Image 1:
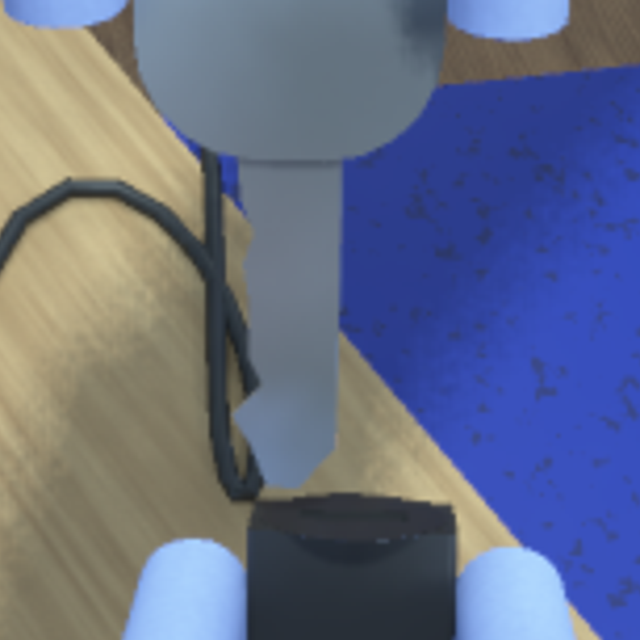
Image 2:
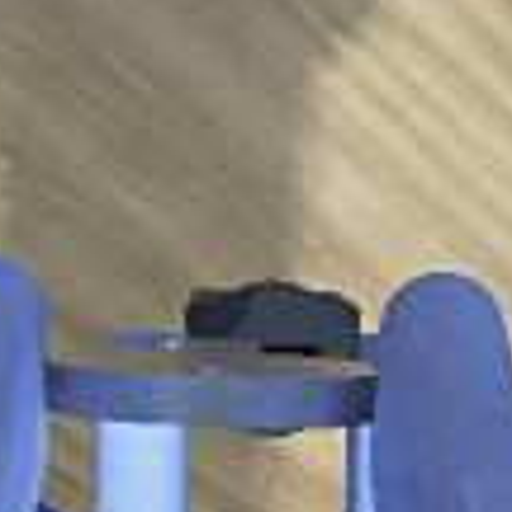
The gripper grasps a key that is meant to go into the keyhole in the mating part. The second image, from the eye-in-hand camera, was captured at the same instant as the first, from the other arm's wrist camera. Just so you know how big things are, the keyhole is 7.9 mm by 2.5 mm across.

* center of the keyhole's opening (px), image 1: (353, 516)
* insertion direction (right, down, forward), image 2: [-0.03, 0.03, 1.00]
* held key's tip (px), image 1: (283, 483)
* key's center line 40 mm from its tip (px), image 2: (210, 393)
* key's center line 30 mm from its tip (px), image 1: (290, 64)
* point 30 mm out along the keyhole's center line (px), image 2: (285, 389)
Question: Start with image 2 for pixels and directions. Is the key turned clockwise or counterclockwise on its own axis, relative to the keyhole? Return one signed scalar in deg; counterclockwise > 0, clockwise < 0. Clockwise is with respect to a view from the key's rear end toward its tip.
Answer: -2
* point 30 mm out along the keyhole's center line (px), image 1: (363, 96)
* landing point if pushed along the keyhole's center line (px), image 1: (283, 511)
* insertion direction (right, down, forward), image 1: [-0.03, 0.98, 0.20]
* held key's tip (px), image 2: (212, 350)
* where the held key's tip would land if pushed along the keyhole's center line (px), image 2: (212, 349)
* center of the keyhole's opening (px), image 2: (272, 358)
